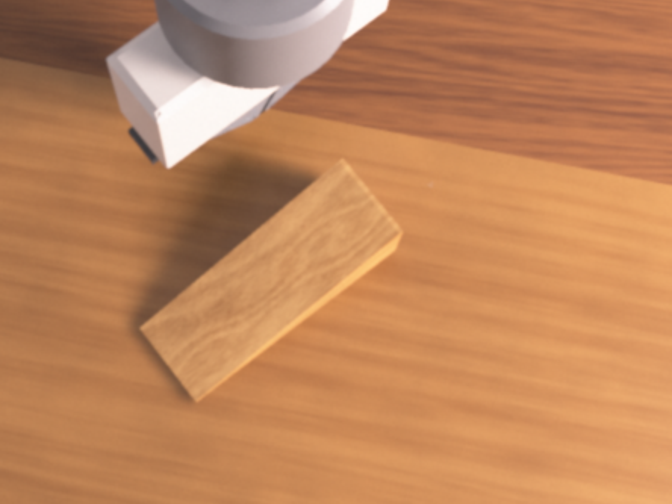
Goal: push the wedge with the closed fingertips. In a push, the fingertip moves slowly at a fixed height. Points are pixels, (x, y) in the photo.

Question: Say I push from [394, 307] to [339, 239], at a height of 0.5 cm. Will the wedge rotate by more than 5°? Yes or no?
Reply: Yes
